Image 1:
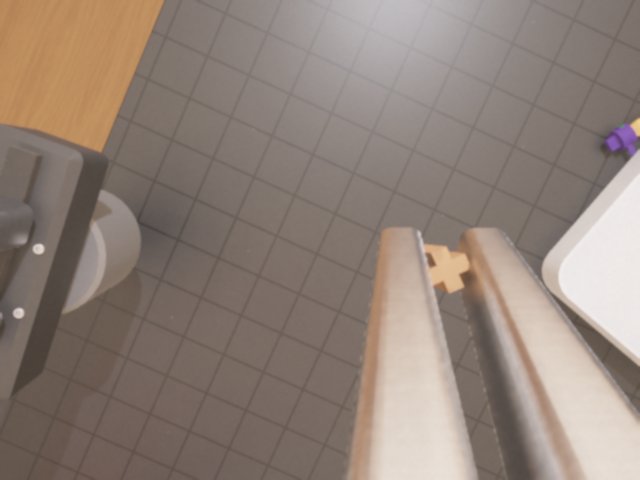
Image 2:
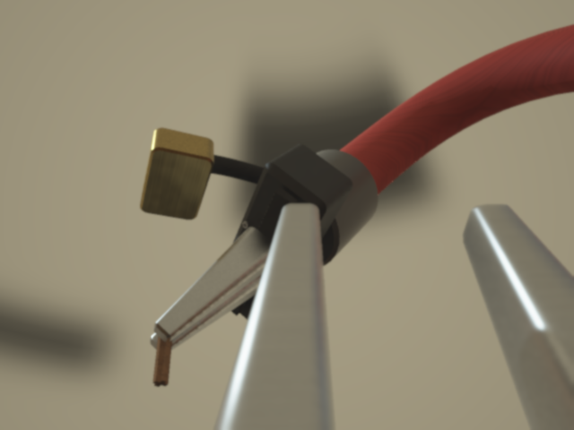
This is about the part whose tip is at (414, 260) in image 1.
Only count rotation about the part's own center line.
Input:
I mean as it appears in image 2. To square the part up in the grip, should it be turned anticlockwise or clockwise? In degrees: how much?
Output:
anticlockwise, 24°
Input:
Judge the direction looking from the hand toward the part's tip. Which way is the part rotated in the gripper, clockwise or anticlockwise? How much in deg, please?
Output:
anticlockwise, 24°
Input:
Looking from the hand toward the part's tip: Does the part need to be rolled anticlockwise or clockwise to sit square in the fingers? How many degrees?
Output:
clockwise, 24°
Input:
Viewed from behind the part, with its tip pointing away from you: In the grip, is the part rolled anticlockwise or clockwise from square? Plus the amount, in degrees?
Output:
anticlockwise, 24°
